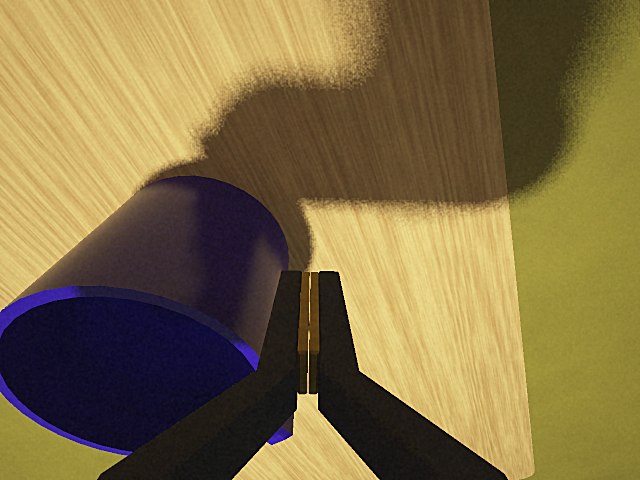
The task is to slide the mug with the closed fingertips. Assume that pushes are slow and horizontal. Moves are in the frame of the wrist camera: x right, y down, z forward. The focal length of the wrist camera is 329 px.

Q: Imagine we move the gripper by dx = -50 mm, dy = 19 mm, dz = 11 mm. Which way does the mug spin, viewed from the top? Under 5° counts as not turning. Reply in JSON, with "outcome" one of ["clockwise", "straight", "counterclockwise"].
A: {"outcome": "counterclockwise"}

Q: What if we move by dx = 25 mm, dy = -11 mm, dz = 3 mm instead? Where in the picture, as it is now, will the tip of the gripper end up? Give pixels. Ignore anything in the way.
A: (398, 250)

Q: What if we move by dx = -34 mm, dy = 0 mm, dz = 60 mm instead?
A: (239, 270)
